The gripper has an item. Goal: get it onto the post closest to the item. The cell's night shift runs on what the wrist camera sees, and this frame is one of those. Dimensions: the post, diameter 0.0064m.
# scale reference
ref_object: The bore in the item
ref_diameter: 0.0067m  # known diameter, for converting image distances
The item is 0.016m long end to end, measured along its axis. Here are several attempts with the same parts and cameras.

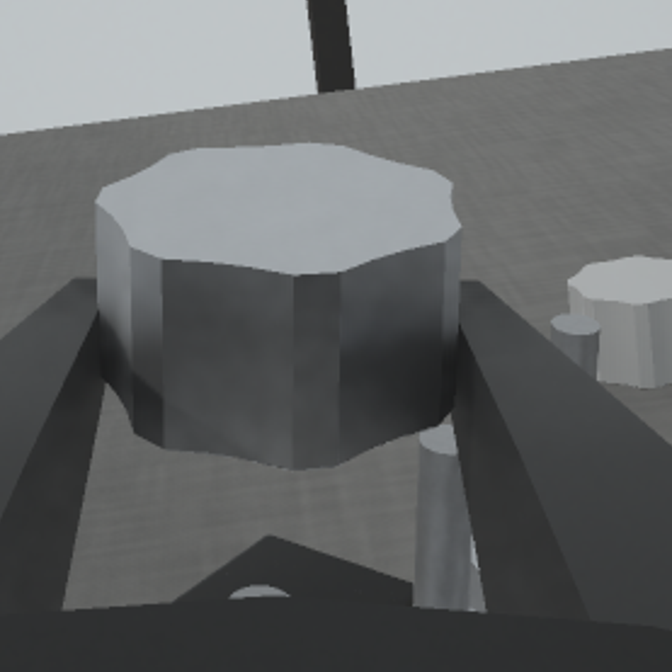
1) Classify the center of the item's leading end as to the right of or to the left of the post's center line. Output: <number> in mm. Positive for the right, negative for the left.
2
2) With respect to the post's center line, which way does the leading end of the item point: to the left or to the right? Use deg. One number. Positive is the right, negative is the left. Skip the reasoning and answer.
0
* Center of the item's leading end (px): x=280, y=374
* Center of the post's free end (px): x=259, y=608

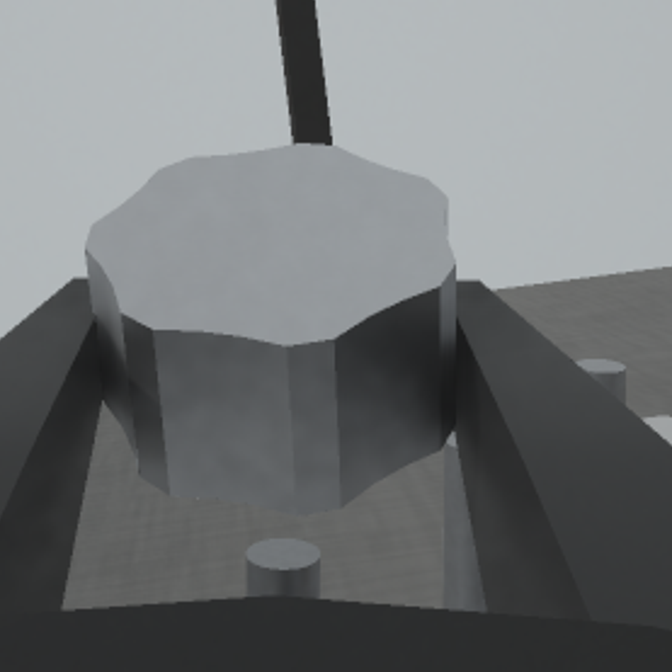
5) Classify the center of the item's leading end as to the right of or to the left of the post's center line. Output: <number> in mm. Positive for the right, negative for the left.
0
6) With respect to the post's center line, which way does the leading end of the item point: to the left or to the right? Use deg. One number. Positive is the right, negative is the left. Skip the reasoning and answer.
3
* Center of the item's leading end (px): x=282, y=389
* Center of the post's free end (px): x=283, y=553

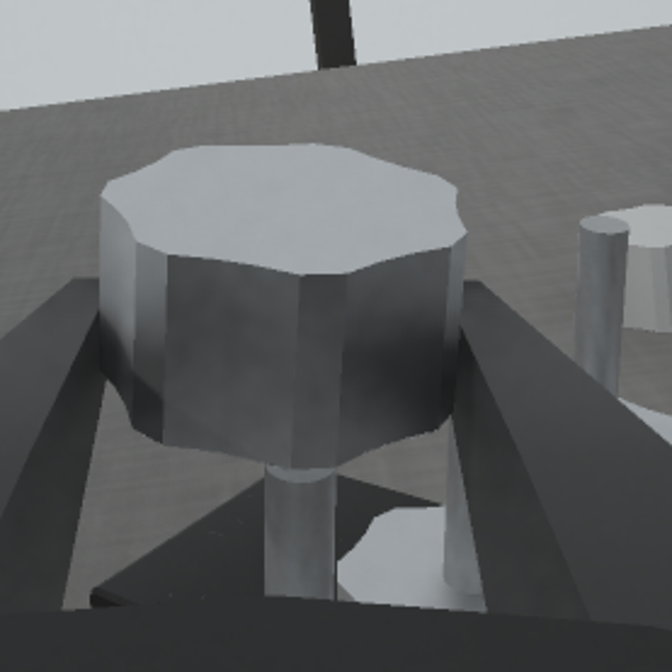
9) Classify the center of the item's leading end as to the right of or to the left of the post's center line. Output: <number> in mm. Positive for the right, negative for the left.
-2
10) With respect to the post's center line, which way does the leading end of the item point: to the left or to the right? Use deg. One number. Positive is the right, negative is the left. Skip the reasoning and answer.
-2
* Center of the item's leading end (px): x=278, y=374
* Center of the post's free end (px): x=300, y=462

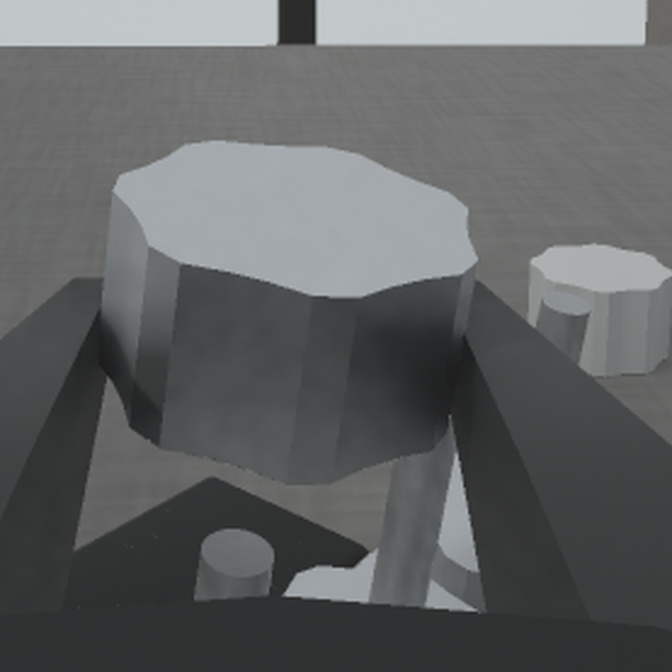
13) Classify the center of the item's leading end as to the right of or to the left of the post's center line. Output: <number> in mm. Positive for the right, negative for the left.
1
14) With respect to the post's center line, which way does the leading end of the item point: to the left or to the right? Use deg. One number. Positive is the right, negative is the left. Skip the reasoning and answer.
1
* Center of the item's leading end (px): x=275, y=378
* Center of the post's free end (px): x=237, y=552

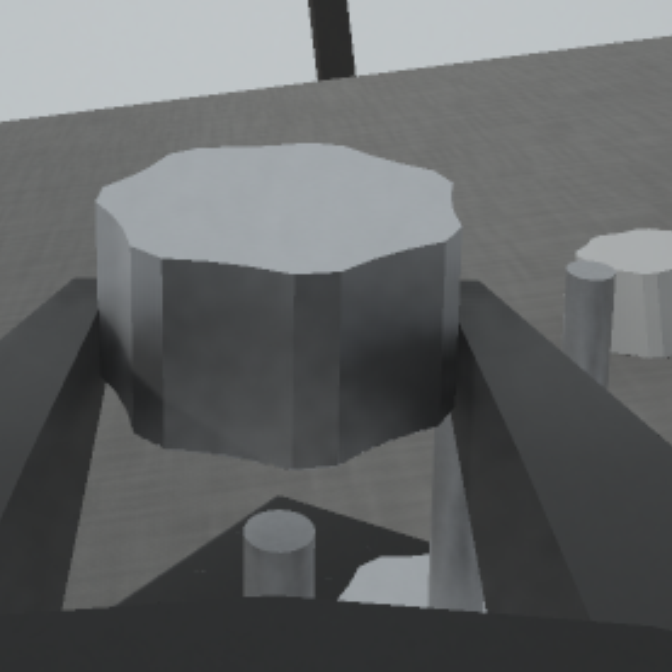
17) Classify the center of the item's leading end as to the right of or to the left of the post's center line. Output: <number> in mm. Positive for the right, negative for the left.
0
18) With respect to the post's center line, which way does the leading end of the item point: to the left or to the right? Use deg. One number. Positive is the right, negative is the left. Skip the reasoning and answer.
0
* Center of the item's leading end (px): x=280, y=374
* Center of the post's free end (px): x=279, y=530

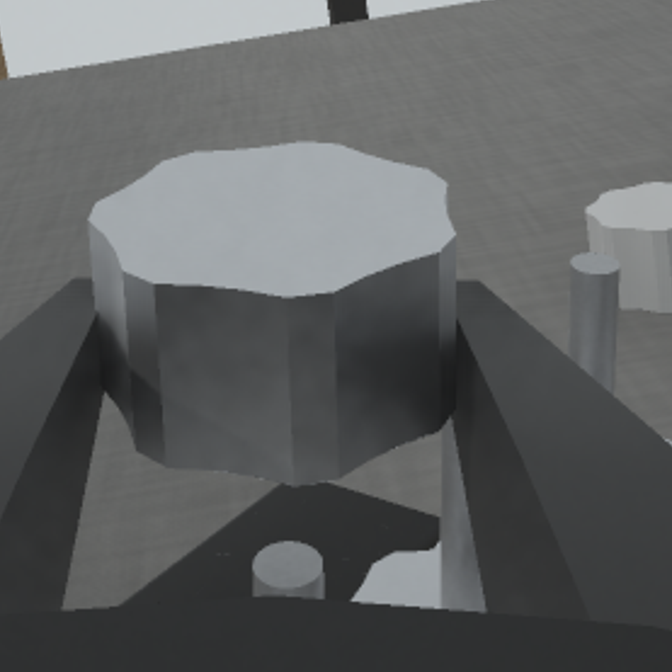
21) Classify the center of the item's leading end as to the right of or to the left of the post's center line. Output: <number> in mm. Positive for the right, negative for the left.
0
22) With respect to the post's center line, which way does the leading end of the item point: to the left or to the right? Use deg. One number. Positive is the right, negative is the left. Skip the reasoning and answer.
0
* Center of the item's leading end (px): x=281, y=379
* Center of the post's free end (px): x=287, y=564

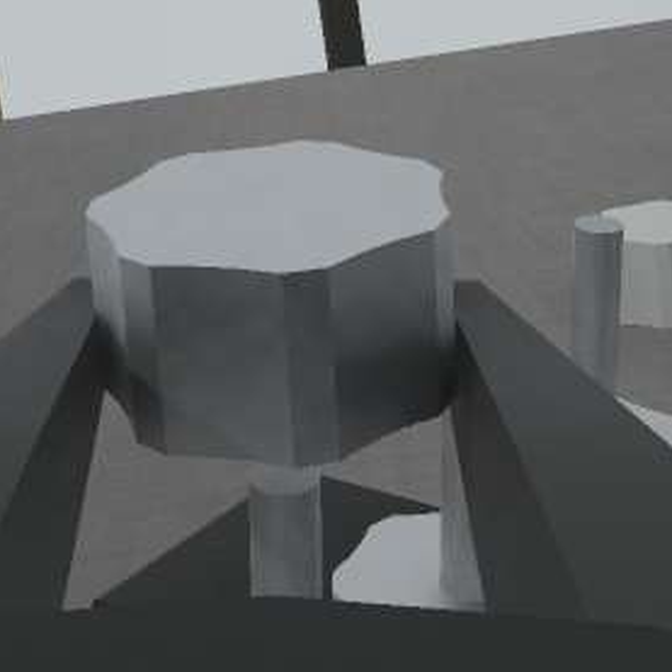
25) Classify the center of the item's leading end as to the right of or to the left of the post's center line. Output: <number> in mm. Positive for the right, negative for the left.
0
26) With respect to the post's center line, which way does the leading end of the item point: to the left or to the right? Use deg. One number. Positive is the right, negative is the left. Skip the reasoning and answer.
3
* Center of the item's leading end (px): x=282, y=373
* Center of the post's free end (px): x=284, y=474

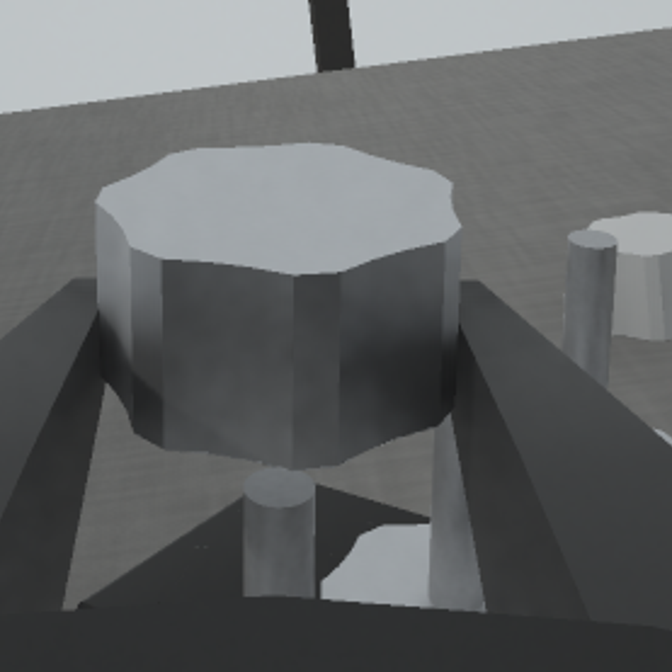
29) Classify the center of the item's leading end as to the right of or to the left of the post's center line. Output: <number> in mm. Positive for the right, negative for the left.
0
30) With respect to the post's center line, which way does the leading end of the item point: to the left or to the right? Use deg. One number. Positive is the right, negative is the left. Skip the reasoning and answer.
0
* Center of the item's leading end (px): x=280, y=374
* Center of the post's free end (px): x=279, y=486
